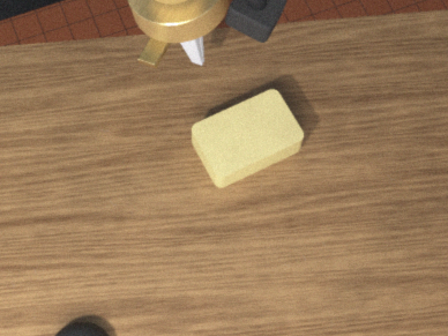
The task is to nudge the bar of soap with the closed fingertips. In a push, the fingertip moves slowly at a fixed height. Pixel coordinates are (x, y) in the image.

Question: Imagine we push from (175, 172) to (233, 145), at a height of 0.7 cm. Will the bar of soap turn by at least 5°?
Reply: No
